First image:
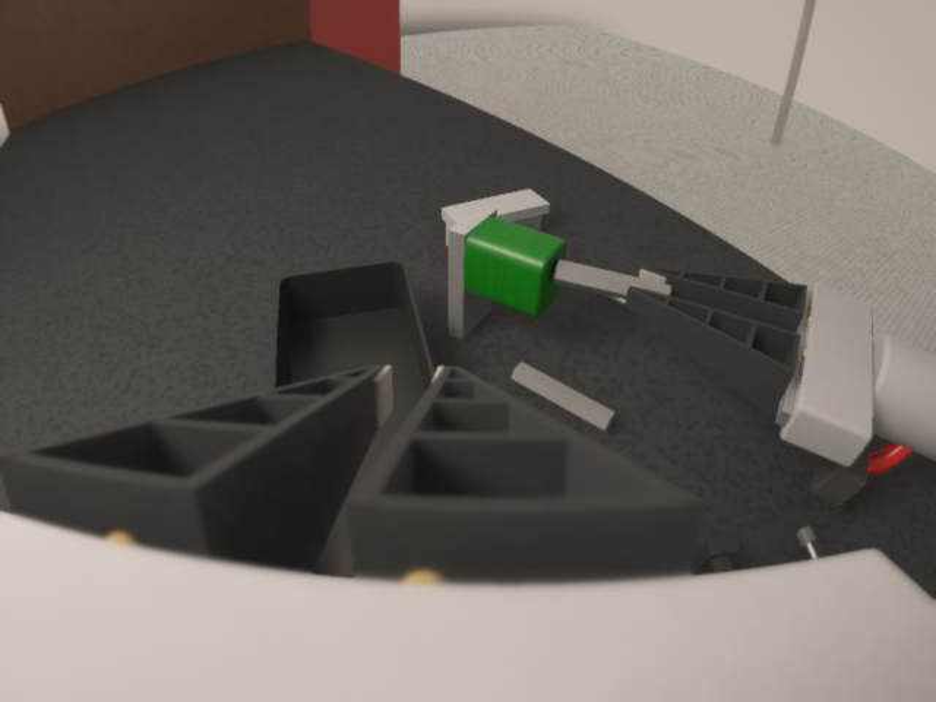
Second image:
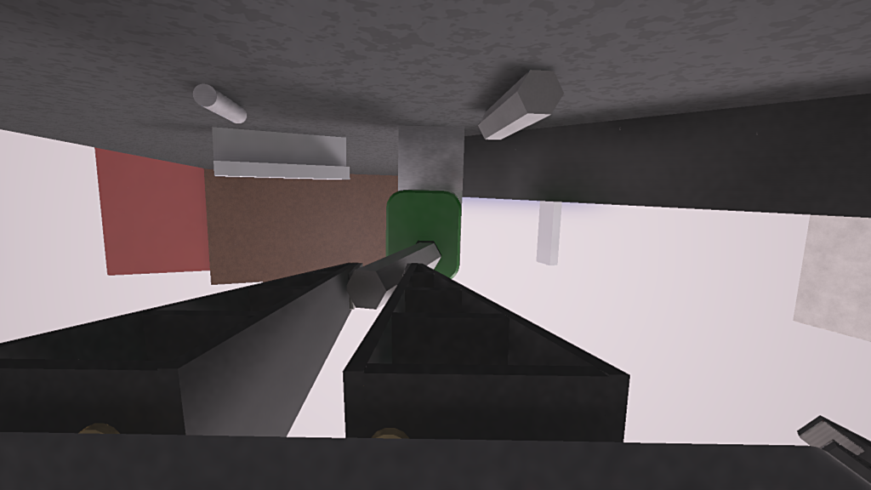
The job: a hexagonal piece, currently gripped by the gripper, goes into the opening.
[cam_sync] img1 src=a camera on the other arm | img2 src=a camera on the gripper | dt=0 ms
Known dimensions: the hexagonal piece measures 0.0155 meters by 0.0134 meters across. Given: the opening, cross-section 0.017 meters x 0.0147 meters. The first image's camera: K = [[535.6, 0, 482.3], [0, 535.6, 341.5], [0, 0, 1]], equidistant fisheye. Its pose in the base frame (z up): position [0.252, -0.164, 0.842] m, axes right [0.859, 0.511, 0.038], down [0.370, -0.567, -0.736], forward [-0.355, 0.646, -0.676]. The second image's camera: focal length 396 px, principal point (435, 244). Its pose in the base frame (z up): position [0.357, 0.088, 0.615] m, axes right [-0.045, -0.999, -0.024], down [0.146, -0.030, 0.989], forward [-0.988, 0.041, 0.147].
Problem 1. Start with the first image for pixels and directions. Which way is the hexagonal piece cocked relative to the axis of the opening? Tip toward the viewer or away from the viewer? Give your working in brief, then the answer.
If it were straight, the hexagonal piece would be seen about 74° from end-on
It's seen about 85° from end-on
Its tail end leans 85 - 74 = 11° away from the viewer, so its tip points toward the viewer
Final answer: toward

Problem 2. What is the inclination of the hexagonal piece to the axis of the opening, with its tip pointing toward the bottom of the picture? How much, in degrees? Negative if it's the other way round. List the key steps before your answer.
Tip at (556, 271)
30 mm back along its center line: (603, 282)
If it were straight, that would be at (600, 287)
The difference has a component of 6.3 px toward the top of the picture
At about 1.6 px/mm, that's 6.3 / 1.6 = 3.9 mm
Its tail end leans asin(3.9 / 30) = 7° that way, so its tip points toward the bottom of the picture
Final answer: +7

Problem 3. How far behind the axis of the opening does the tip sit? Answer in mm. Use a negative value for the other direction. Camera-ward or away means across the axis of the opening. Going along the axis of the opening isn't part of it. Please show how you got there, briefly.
Tip at (556, 271), opening at (553, 269)
Gap along the axis ≈ 2.8 mm
Pushed straight in, it lands at (552, 270)
Its miss has a component of 0.3 px toward the viewer
Scale that way ≈ 0.45 px/mm
Offset = 0.3 / 0.45 = 0.7 mm
Final answer: -0.7

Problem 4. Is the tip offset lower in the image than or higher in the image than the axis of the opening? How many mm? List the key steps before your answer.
Tip at (556, 271), opening at (553, 269)
Gap along the axis ≈ 2.8 mm
Pushed straight in, it lands at (552, 270)
Its miss has a component of 0.6 px toward the bottom of the picture
Scale that way ≈ 1.57 px/mm
Offset = 0.6 / 1.57 = 0.4 mm
Final answer: 0.4 mm lower
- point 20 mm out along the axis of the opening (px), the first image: (582, 280)
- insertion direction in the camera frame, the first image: [-0.86, -0.37, 0.35]
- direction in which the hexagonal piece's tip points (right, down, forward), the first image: [-0.95, -0.23, 0.20]
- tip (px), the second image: (426, 255)
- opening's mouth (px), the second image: (425, 254)
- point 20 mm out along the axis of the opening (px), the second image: (422, 261)
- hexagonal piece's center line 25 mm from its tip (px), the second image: (410, 264)
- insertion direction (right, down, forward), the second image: [0.04, -0.15, 0.99]
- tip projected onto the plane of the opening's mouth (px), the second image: (427, 254)

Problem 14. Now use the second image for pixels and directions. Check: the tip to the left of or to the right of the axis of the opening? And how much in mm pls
0.8 mm right
